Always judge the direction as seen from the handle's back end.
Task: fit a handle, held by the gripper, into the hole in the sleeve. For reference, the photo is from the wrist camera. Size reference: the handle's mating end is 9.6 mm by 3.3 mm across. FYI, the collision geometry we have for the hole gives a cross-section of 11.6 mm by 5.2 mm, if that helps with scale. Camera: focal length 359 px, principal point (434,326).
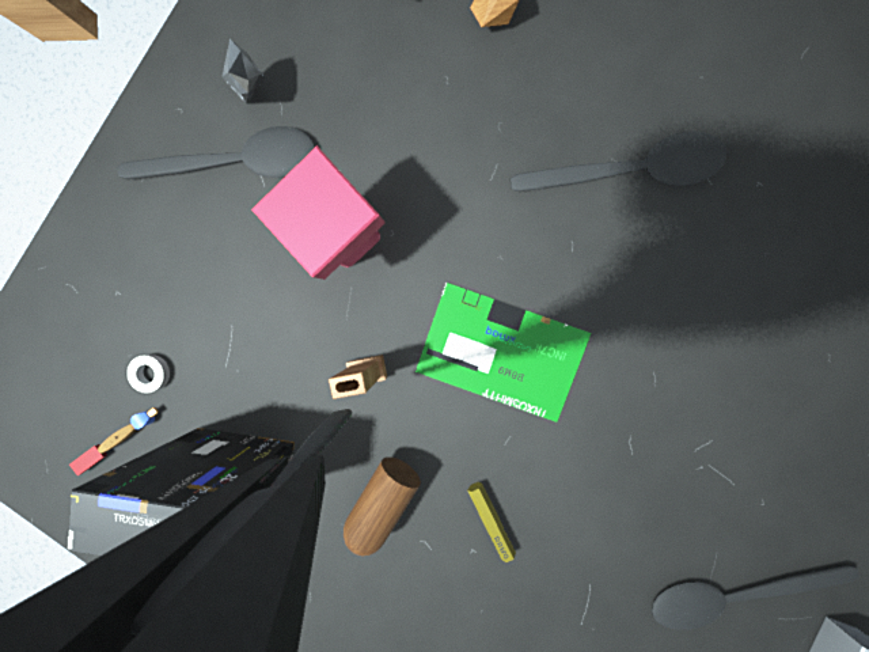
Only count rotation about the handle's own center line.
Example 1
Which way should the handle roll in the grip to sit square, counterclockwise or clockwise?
clockwise
